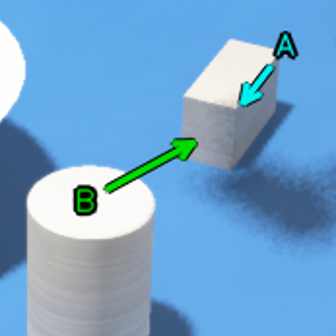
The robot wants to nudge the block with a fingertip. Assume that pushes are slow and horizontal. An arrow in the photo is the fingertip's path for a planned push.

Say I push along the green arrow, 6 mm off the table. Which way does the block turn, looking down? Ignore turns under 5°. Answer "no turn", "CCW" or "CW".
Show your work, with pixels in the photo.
The push goes from [107, 188] to [192, 143].
In the photo, it goes mostly right.
The center of mass is at [230, 103]. Projected to the push's height, it's at [229, 122].
The push's line passes through the center of mass.
Pushing right, through the center of mass, slides it with almost no turn.
Answer: no turn
